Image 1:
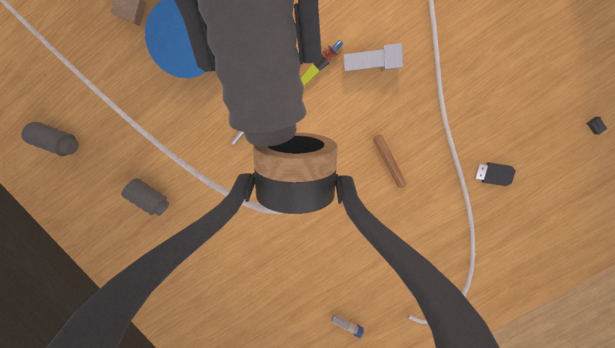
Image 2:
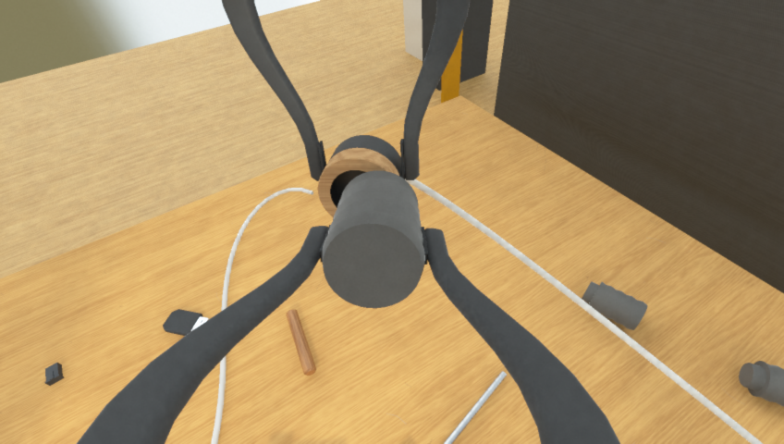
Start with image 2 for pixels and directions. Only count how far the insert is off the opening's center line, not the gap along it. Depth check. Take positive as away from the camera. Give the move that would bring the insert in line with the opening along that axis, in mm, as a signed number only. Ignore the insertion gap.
+3.6
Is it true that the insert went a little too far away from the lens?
No
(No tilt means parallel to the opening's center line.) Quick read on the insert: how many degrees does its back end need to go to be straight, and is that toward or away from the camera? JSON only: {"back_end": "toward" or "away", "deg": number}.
{"back_end": "away", "deg": 12}
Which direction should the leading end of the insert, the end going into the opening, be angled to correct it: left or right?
right
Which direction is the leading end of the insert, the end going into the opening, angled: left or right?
left
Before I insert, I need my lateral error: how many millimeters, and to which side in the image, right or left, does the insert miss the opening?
9.5 mm, right
